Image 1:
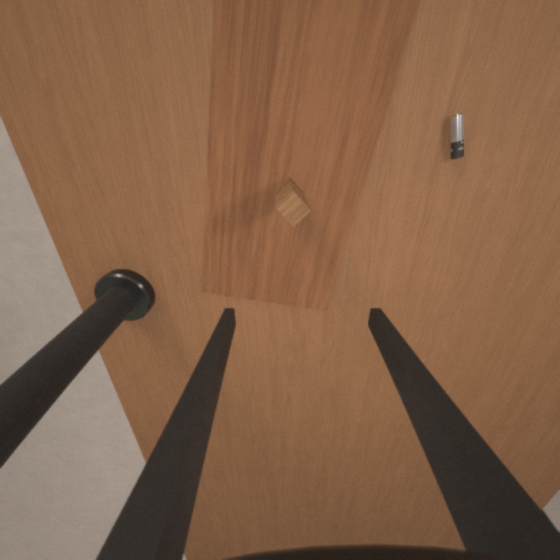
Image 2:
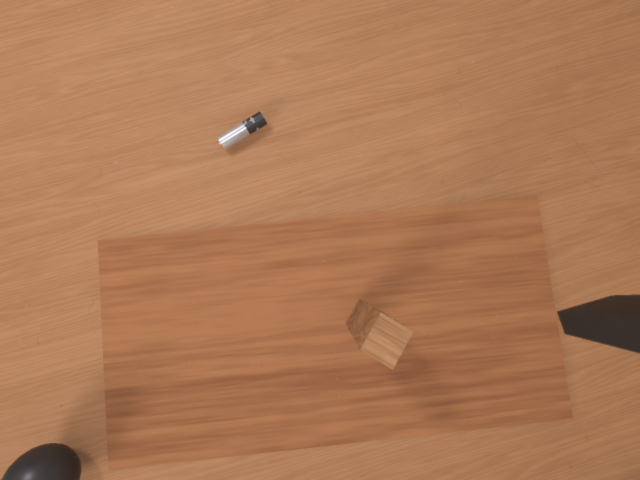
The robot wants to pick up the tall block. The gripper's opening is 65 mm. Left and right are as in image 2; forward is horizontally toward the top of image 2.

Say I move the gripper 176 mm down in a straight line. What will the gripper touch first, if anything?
Nothing
